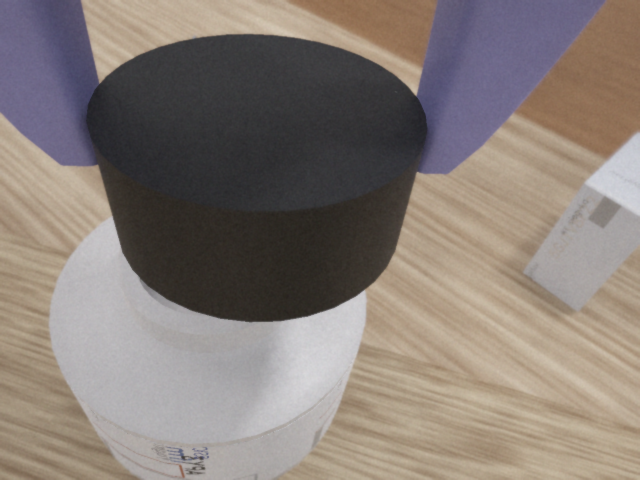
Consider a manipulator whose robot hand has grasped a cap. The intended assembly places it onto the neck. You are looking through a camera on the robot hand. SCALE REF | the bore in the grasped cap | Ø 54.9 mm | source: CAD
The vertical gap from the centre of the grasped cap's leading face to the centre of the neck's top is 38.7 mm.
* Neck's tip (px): (213,252)
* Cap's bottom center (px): (262,210)
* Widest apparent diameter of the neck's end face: 181 px
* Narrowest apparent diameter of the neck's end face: 137 px
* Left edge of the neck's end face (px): (121,254)
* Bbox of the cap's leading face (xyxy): [119, 134, 398, 322]
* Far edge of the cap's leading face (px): (256,134)
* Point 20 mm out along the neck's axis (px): (210,204)
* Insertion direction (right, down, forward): [-0.11, 0.65, 0.75]
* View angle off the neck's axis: 40°
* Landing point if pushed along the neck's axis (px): (258,310)
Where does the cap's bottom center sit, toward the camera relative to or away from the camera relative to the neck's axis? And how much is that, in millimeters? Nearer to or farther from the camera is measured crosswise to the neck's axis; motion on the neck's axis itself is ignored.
Toward, 20.9 mm
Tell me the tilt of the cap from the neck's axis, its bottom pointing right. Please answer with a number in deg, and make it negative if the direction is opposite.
1
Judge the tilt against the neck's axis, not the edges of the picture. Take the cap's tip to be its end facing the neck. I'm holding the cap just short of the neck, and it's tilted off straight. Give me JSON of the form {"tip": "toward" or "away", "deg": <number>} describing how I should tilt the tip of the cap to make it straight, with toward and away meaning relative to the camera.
{"tip": "away", "deg": 4}
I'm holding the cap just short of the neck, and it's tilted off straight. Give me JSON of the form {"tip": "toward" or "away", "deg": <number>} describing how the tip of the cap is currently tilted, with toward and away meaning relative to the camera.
{"tip": "toward", "deg": 4}
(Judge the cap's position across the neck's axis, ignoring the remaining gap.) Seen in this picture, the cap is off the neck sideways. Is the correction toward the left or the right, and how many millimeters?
Toward the left, 12.1 mm
